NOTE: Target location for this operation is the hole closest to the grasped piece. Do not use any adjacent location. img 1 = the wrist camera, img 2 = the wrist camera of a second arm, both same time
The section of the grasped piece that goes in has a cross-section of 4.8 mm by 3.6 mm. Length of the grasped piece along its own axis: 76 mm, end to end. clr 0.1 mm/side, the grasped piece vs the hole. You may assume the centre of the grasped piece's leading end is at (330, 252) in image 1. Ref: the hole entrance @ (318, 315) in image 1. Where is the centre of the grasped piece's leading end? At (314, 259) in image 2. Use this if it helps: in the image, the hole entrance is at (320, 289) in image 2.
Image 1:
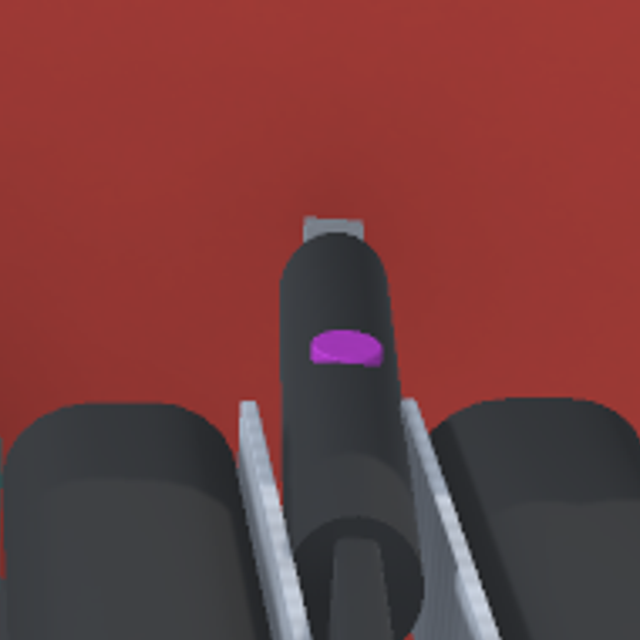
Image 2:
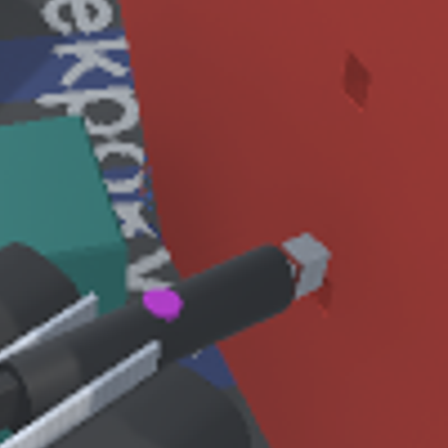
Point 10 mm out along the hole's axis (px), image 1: (297, 406)
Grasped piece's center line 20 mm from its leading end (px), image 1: (340, 399)
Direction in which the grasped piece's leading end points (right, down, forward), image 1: [0.13, -0.37, 0.92]
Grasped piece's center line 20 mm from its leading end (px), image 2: (169, 325)
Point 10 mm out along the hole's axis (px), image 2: (241, 324)
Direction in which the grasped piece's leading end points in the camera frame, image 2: [0.74, -0.40, 0.54]
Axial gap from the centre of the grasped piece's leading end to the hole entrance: 1.7 mm
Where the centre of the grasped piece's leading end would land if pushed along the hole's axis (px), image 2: (328, 253)
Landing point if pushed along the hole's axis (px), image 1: (334, 237)

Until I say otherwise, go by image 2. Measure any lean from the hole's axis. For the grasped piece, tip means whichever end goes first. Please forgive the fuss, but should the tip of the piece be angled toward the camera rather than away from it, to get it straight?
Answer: Yes

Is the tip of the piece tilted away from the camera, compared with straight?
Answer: Yes

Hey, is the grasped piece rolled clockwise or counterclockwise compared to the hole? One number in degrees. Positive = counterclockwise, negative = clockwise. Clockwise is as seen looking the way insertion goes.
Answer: 2

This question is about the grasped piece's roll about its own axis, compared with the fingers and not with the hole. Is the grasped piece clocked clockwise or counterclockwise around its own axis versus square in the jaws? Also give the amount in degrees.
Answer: 1° clockwise

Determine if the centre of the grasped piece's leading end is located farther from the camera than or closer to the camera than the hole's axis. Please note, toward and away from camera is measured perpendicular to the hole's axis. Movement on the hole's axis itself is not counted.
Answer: Closer

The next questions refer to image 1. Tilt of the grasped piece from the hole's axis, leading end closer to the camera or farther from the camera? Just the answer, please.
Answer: Farther

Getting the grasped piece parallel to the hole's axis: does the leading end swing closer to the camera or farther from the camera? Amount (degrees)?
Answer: 11° closer
